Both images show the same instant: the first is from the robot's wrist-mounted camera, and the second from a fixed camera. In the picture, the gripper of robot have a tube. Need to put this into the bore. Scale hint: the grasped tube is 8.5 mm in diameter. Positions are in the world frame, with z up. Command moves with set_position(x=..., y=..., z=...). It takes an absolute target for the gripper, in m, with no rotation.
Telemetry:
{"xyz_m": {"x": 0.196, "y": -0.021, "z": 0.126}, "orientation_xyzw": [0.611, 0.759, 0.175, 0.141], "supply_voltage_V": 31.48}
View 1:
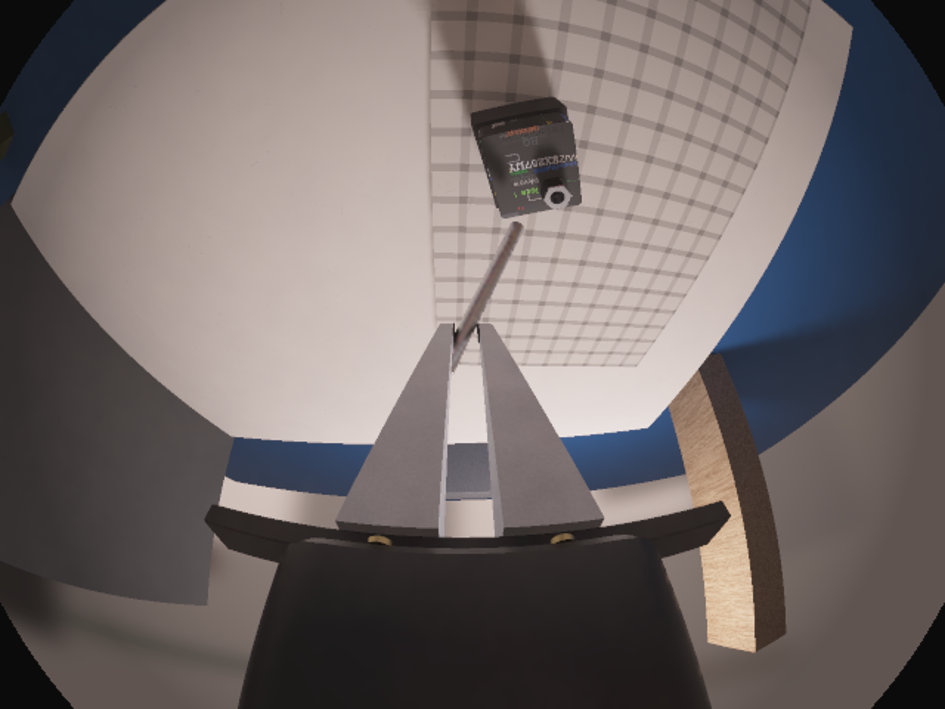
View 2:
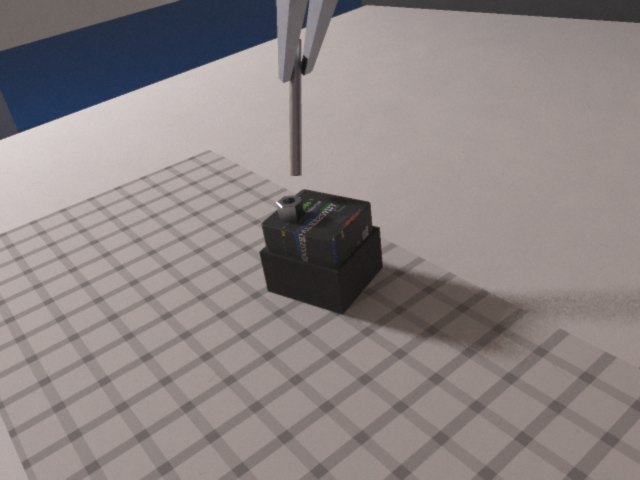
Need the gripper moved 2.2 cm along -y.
set_position(x=0.196, y=-0.043, z=0.126)
